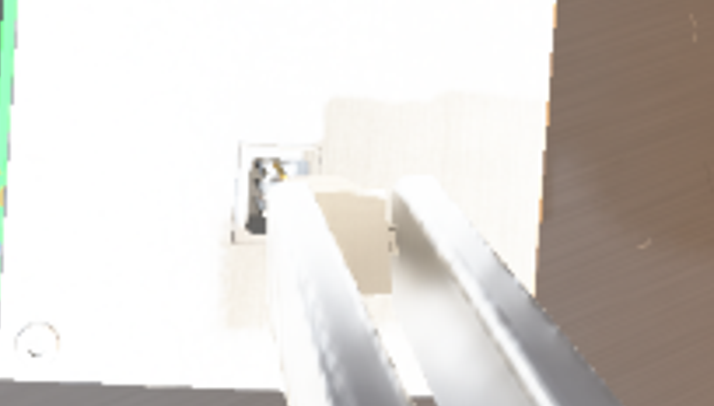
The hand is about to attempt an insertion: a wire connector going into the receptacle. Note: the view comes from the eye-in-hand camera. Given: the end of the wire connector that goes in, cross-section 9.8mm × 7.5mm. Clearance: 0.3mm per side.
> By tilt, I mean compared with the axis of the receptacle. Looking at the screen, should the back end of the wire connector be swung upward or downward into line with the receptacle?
downward

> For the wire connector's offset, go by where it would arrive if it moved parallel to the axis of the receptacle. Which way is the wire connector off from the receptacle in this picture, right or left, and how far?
Right, 3 mm

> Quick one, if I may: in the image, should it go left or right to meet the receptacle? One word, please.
left

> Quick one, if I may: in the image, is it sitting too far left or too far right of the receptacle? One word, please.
right

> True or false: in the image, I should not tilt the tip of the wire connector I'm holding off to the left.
False

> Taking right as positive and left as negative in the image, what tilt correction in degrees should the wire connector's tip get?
-1.7°

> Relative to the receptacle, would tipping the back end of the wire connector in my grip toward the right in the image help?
Yes

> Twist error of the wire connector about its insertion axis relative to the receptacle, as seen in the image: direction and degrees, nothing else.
counterclockwise 6.0°
